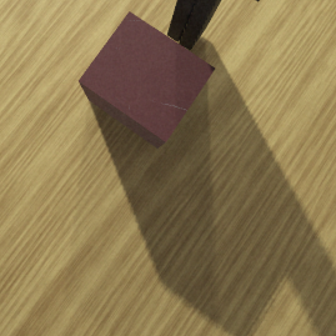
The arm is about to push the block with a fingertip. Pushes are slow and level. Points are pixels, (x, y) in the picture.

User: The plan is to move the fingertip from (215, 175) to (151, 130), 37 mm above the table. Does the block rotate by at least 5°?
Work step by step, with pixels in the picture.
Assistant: In the picture, it goes mostly left.
The center of mass is at (144, 86). Projected to the push's height, it's at (145, 80).
The push's line passes below the center of mass.
Pushing left, below the center of mass, turns it clockwise.
Answer: Yes.
